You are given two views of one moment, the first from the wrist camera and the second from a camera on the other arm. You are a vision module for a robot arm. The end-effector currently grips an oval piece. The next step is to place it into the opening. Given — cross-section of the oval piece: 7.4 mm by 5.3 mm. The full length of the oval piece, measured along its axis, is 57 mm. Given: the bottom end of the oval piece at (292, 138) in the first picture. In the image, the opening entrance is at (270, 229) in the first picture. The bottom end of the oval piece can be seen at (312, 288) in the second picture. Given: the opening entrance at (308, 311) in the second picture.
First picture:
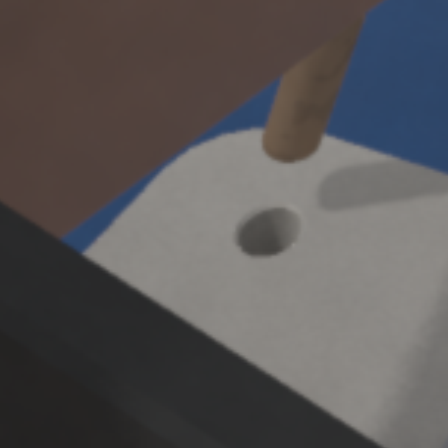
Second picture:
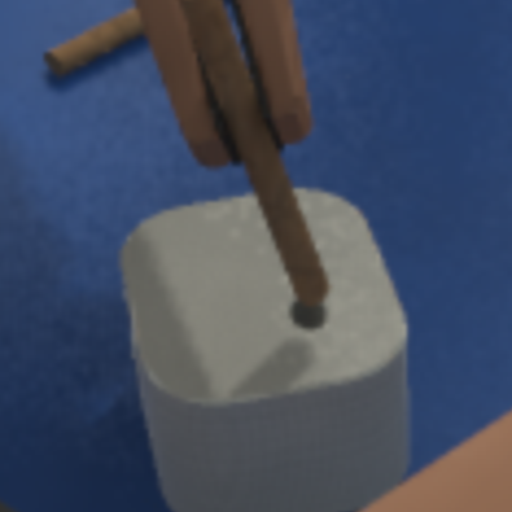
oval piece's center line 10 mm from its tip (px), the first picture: (318, 61)
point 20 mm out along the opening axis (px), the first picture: (276, 57)
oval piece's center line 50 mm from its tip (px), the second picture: (209, 23)
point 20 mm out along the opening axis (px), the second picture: (301, 208)
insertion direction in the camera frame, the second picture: [-0.02, 0.83, 0.56]
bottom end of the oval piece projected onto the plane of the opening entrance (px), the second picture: (314, 328)
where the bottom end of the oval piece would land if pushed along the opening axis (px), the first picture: (289, 204)
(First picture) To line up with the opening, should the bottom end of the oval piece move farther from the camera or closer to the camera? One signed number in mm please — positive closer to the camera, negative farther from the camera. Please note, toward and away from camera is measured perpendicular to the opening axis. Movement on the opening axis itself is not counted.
3.6
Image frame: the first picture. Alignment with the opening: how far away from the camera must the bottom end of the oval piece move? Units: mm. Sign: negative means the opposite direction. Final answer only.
-3.6
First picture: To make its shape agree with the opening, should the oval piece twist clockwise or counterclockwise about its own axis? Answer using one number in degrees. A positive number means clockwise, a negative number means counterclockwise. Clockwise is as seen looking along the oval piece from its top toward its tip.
-4
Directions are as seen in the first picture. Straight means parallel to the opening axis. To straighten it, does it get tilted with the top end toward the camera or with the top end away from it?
Top away
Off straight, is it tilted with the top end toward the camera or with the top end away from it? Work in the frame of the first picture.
Top toward
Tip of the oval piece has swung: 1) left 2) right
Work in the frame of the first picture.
1
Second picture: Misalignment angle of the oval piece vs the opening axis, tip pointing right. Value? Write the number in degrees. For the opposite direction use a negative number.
13
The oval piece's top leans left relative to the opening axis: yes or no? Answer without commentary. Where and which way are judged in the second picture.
yes
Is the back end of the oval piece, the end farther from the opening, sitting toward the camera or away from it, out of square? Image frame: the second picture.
Toward the camera
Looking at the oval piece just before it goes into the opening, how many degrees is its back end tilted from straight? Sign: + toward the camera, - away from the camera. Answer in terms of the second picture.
+3°
